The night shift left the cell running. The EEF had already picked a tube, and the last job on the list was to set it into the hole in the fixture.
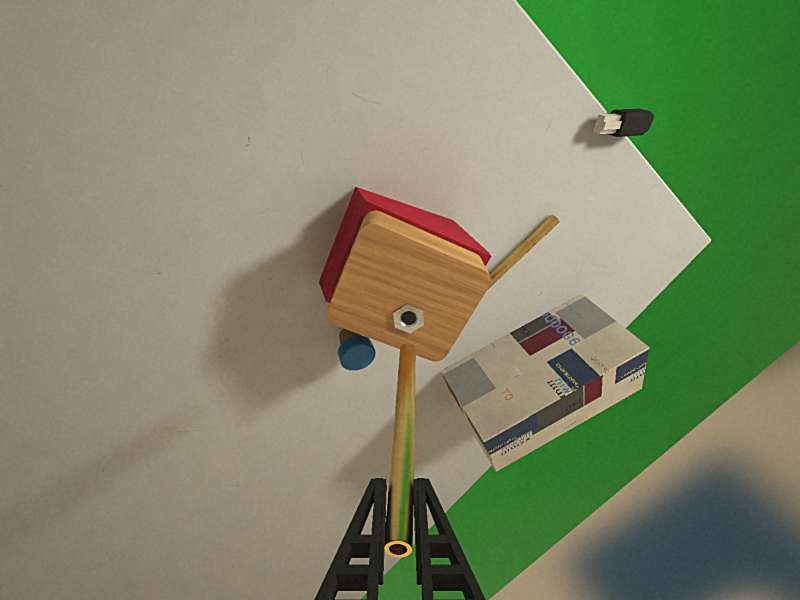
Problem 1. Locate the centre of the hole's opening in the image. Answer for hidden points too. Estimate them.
(408,319)
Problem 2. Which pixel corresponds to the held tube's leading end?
(407,349)
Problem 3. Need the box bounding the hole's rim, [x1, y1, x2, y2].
[400, 312, 416, 325]
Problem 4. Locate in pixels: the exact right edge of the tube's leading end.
(415,349)
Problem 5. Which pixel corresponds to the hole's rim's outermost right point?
(416,318)
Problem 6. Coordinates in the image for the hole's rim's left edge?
(400,319)
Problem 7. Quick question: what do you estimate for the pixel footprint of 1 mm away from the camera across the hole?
1.5
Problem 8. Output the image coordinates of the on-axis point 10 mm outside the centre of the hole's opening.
(409,327)
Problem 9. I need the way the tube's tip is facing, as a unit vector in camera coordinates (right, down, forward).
[0.05, -0.45, 0.89]
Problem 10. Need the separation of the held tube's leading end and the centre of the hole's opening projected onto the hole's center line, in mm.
19.2 mm
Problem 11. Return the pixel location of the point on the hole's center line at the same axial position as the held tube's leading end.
(409,336)
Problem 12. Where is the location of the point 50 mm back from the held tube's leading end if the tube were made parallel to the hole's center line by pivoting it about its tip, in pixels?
(409,414)
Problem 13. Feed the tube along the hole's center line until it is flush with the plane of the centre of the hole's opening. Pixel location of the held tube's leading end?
(407,331)
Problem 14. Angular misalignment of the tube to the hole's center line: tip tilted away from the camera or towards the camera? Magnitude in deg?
away, 1°
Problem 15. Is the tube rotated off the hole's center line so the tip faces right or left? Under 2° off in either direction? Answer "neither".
right
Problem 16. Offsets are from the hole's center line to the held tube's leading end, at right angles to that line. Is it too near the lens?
No
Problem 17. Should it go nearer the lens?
Yes
